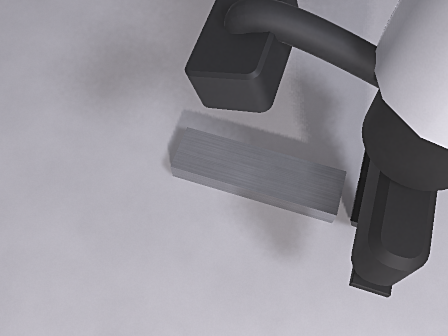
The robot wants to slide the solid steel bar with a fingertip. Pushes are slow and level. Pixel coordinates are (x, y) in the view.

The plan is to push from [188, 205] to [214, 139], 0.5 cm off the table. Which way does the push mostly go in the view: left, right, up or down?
up

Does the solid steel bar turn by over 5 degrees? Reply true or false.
true
